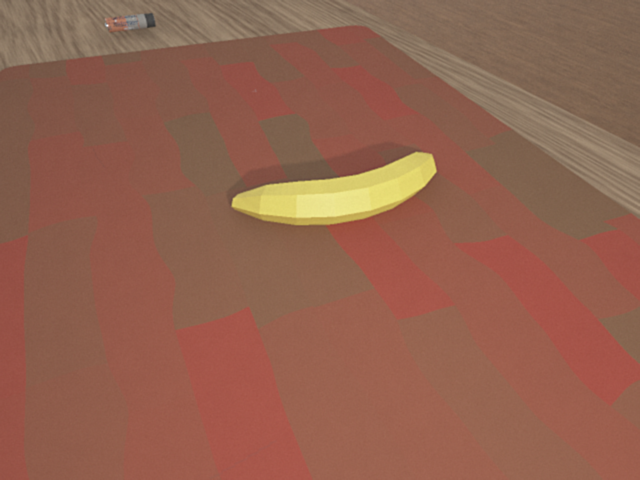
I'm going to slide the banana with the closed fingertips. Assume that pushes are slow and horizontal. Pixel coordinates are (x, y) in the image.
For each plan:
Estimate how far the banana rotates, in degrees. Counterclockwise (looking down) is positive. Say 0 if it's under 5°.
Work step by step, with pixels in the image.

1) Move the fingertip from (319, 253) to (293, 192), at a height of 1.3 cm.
Center of mass: (355, 191)
Looking along the push, its line passes 3.9 cm left of the center of mass.
Pushing on the left turns it clockwise.
Answer: -20
